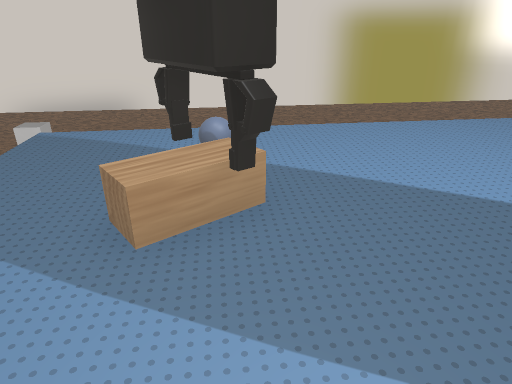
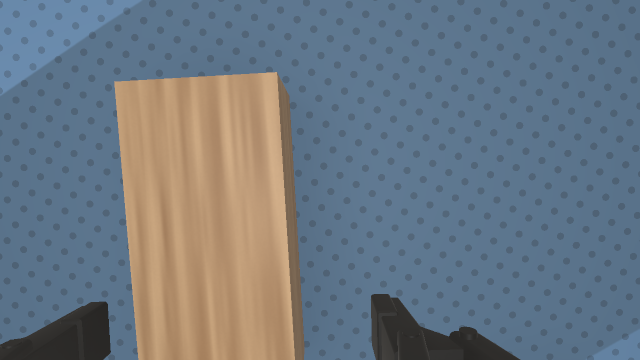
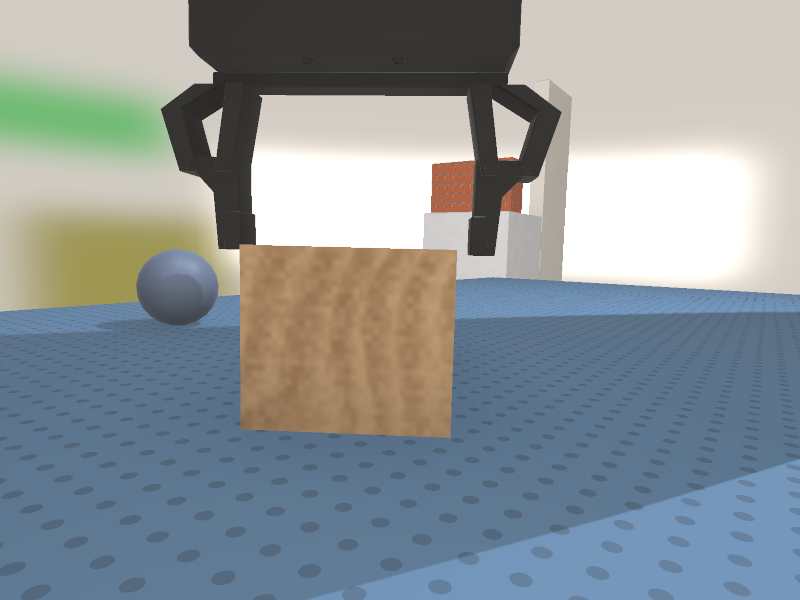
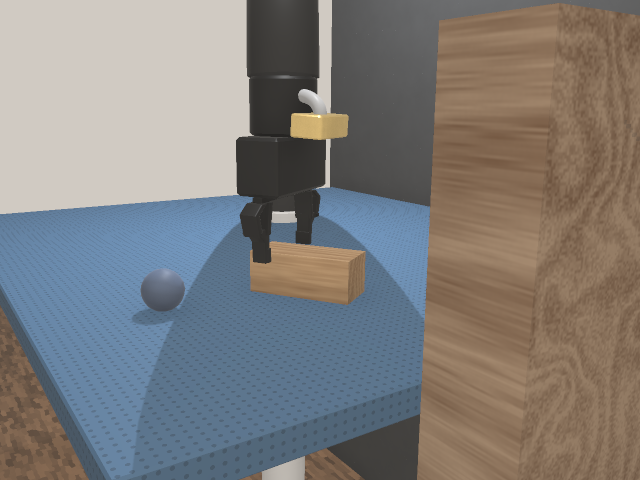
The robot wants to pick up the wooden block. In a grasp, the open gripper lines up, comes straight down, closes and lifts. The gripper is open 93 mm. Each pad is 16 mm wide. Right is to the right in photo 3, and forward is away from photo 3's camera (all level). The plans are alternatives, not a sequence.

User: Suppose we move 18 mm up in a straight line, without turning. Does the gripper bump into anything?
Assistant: No

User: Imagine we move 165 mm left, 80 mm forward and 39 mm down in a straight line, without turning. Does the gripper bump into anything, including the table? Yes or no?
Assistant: Yes

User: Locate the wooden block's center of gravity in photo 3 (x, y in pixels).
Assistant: (370, 313)

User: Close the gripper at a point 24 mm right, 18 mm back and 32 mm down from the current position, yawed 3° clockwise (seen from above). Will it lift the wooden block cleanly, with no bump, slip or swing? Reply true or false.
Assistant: true

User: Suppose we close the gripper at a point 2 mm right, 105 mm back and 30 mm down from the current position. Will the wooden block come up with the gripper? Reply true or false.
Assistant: false

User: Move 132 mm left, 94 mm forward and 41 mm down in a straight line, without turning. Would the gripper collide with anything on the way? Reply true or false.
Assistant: true

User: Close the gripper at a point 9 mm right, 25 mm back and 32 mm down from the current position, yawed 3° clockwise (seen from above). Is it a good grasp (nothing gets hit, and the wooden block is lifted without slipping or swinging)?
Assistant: Yes

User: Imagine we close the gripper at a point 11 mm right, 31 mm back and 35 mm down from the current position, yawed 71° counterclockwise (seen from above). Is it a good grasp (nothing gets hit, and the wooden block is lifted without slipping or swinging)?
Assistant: No

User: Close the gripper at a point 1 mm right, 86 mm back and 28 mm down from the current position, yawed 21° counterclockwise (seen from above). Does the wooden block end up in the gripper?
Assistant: No

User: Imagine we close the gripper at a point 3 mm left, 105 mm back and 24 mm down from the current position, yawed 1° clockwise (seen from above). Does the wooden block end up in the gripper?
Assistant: No

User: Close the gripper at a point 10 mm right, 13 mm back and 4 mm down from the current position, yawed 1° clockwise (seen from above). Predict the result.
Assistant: It's held firmly, and lifts cleanly.

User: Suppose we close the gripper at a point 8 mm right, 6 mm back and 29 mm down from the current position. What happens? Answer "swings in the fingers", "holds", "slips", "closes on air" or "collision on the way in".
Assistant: holds

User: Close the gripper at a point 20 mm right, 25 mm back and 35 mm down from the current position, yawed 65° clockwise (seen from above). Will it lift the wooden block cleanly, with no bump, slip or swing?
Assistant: No.
